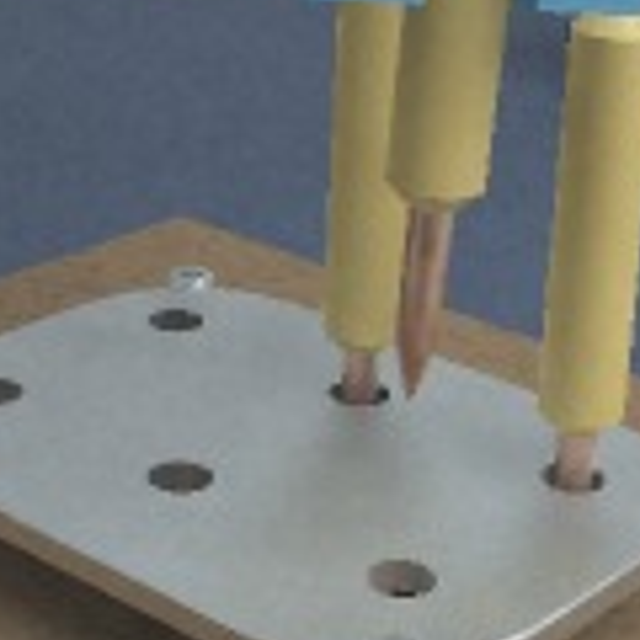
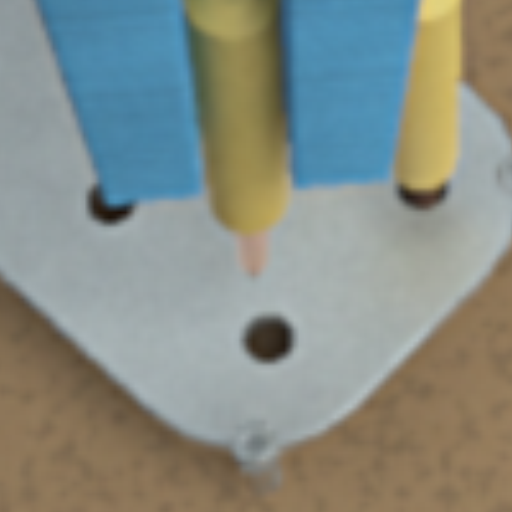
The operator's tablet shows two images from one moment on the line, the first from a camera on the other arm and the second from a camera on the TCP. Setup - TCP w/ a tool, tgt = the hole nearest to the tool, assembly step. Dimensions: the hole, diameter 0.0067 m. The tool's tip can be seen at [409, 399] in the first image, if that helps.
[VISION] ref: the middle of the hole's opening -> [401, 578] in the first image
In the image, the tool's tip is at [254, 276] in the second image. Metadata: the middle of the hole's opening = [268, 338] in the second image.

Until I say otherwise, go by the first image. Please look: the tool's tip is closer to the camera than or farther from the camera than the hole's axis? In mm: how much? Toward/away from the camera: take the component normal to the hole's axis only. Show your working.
The first image: bottom at [409, 399], hole at [401, 578]
The second image: bottom at [254, 276], hole at [268, 338]
Let g be the gap along the axis, d the offset away from the first image's camera, and s the offset to the right in the first image
s ≈ -0.3 mm
In the first image it looks 15.7 mm out along the axis: 0.87 g + 0.5 d = 15.7
In the second image it looks 7.4 mm out along the axis: 0.38 g + 0.88 d - 0.29 s = 7.4
Solving: g = 17.7 mm, d = 0.7 mm
Answer: farther, 0.7 mm
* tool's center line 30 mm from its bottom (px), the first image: [447, 73]
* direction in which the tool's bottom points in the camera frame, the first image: [-0.09, 0.93, 0.35]
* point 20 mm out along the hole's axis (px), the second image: [254, 274]
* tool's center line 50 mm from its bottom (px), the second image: [236, 53]
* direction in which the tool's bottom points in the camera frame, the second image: [0.03, 0.29, 0.96]
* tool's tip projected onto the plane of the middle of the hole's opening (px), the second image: [266, 333]
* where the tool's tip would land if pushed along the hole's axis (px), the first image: [397, 574]
